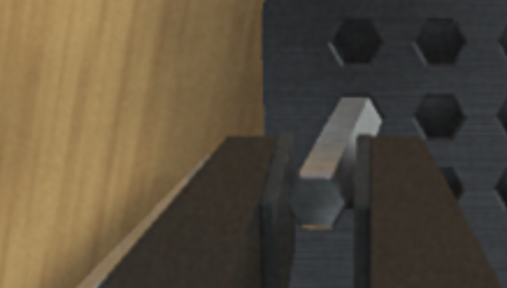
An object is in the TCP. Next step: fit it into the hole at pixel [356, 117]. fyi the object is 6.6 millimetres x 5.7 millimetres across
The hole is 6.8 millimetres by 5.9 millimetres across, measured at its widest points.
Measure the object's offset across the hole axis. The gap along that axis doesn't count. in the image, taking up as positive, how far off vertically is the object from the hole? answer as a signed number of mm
+3.8 mm
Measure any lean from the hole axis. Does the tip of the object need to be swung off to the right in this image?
No.
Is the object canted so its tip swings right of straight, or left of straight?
Right
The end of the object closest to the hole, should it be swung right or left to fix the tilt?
It should be swung left.
